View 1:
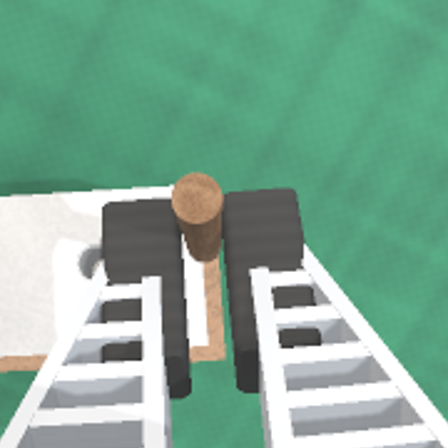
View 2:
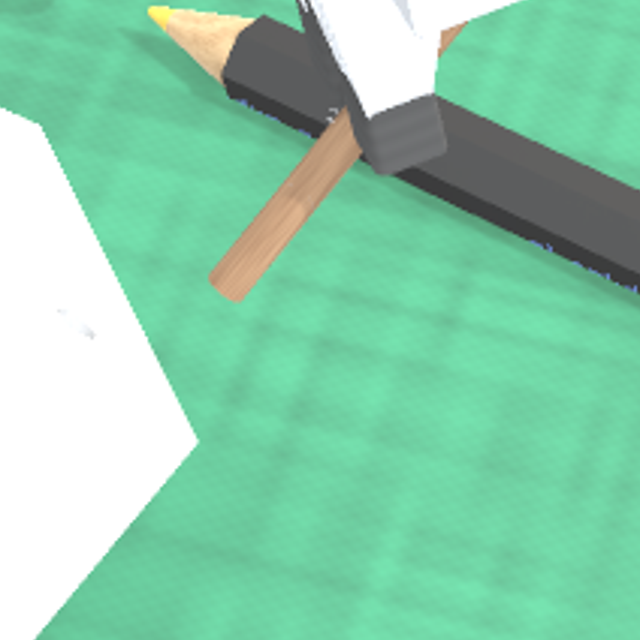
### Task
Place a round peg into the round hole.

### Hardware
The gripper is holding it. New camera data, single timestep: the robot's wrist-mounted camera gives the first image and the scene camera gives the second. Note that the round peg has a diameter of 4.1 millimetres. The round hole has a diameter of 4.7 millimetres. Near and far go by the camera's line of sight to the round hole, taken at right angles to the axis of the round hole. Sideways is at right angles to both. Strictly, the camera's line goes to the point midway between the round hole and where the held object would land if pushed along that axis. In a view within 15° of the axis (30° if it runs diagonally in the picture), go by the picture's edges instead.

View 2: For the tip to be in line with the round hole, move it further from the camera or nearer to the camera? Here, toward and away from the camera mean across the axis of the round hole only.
further
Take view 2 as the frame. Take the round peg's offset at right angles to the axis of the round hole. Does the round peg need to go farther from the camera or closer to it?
Farther from the camera, by 12.1 mm.
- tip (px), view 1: (204,246)
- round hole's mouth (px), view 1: (95,263)
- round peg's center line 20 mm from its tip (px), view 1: (201,231)
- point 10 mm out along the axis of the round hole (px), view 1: (87,258)
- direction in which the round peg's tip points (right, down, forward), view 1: [0.04, 0.20, 0.98]
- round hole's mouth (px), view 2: (78,320)
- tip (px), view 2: (224,288)
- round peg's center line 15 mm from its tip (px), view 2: (315,175)
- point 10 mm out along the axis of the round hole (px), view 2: (135,249)
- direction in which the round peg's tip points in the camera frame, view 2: [-0.55, 0.74, 0.39]
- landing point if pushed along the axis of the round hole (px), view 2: (122,412)
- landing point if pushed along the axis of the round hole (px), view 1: (204,256)
